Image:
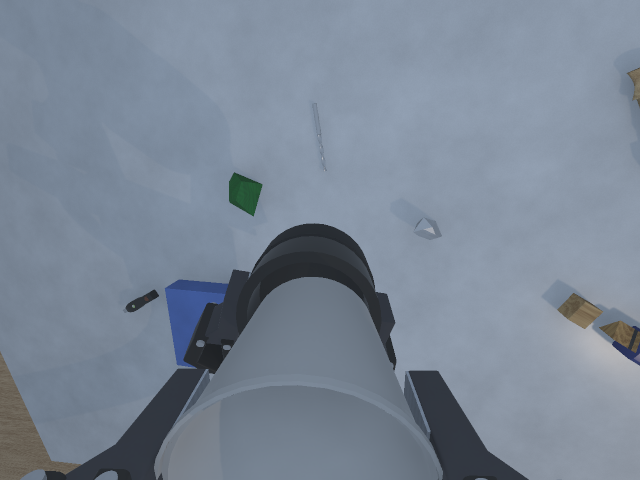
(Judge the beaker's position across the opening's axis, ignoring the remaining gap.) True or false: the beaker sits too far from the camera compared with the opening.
False
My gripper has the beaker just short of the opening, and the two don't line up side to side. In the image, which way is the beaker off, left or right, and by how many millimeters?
Right, 2.9 mm
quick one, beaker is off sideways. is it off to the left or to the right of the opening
to the right
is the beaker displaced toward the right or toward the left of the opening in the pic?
toward the right
